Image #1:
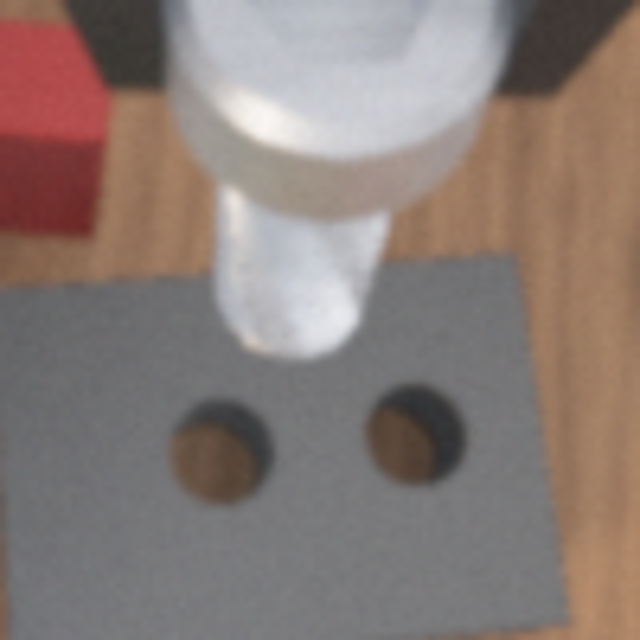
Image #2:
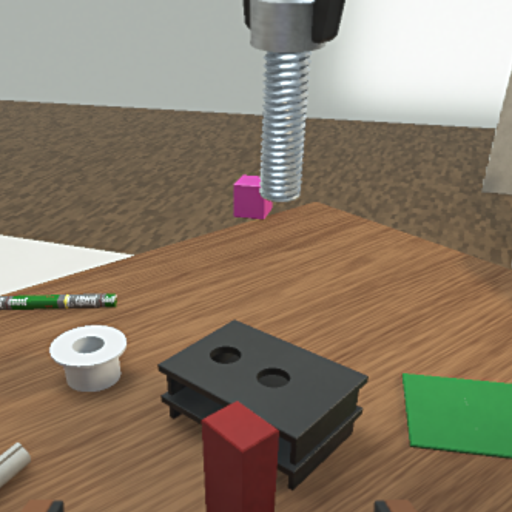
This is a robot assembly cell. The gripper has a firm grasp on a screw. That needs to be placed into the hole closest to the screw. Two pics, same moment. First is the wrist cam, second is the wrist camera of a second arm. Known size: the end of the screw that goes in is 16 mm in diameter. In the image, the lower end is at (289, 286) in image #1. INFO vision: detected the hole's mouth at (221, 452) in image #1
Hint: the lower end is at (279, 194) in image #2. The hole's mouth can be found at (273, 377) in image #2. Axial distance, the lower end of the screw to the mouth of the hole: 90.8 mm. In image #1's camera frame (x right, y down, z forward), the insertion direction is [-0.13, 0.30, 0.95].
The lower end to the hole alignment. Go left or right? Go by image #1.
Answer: right
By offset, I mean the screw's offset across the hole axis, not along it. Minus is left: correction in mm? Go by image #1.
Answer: 2.5 mm
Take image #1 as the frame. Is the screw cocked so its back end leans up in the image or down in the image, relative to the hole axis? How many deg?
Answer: 5 deg up
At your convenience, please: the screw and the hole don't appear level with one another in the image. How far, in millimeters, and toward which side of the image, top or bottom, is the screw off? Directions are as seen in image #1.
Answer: Toward the top, 3.8 mm
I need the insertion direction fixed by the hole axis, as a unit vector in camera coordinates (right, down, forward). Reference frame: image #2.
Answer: [0.02, 0.82, 0.57]
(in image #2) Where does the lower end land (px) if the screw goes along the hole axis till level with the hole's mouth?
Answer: (271, 382)
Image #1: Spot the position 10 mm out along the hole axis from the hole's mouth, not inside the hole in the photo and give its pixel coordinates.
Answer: (228, 442)
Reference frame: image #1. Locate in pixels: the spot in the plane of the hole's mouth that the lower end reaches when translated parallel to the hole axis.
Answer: (205, 426)
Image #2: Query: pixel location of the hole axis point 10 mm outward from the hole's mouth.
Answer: (274, 360)
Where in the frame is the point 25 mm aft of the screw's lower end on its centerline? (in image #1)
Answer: (304, 200)
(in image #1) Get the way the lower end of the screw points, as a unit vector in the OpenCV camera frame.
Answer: [-0.04, 0.37, 0.93]
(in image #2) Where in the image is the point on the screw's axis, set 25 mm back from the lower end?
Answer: (283, 127)
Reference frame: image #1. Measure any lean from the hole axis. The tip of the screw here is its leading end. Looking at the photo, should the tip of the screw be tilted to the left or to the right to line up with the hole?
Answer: To the left.
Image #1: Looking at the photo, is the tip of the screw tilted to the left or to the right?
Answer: To the right.
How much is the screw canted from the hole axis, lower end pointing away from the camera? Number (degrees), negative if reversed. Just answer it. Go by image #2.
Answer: 7
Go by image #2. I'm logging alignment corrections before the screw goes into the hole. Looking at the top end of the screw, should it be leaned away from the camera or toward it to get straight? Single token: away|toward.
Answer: away
